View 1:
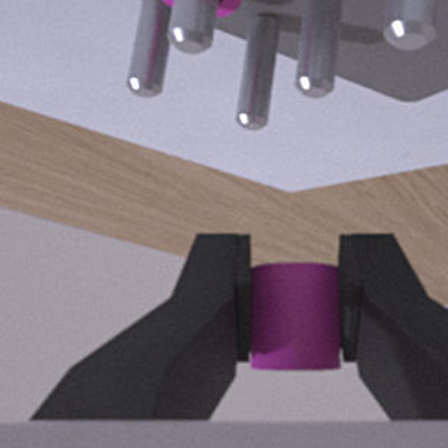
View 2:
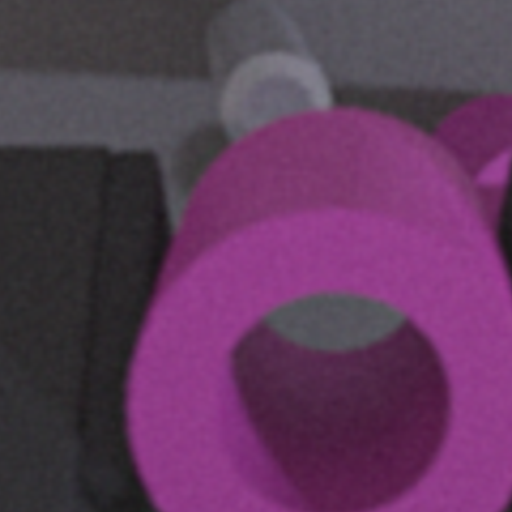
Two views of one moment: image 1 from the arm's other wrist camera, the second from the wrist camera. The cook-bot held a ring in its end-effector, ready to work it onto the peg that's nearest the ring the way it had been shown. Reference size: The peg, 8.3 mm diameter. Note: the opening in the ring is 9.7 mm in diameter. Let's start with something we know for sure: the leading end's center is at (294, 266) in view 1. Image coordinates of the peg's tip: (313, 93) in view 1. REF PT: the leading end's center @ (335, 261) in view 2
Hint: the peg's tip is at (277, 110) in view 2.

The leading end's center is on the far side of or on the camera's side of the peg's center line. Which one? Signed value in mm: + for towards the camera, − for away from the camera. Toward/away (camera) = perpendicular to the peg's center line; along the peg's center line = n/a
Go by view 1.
0.0
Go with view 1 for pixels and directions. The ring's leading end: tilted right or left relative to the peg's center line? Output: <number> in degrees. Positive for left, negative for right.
7
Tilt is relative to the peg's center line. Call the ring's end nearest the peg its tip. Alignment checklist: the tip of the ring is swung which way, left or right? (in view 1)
left
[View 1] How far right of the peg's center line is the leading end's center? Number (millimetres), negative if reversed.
0.0
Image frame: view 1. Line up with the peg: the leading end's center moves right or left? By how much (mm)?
0.0 mm
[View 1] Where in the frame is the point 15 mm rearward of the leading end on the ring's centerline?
(295, 347)
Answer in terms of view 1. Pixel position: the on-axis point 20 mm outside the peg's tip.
(303, 185)
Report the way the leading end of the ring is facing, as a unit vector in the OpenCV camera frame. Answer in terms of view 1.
[0.00, -0.97, 0.24]
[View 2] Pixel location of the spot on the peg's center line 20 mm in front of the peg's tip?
(304, 181)
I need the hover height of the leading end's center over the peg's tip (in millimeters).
36.2 mm
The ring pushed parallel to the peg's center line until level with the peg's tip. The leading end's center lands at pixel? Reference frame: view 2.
(277, 110)
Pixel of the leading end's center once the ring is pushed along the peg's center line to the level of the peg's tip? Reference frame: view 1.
(313, 93)
